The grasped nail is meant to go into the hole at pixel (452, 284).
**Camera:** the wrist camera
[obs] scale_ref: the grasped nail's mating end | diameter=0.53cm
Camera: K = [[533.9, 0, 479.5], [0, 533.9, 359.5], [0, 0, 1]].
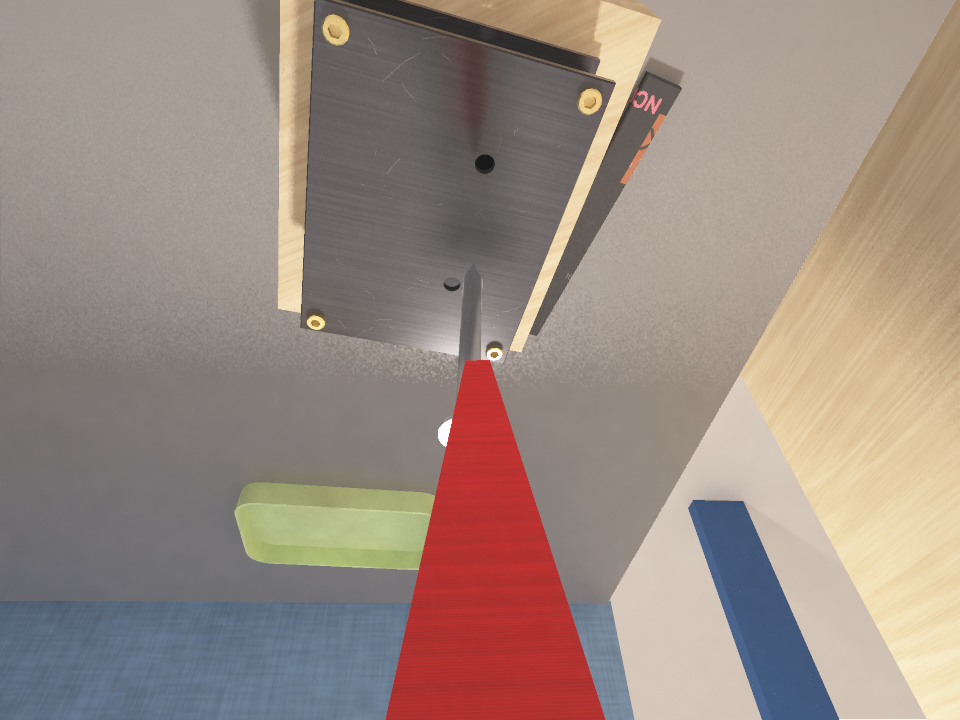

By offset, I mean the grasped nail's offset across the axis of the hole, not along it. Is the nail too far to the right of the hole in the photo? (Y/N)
Y

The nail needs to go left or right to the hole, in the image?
Left

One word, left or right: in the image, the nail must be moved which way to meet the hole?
left

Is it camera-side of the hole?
Yes.

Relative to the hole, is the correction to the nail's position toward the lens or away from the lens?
Away from the lens

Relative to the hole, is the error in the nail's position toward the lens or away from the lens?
Toward the lens

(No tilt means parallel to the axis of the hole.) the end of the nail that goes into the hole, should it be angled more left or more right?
left

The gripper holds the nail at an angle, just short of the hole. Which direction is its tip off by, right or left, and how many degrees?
Right, 2 degrees

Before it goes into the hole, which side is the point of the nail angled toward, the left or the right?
It's angled toward the right.
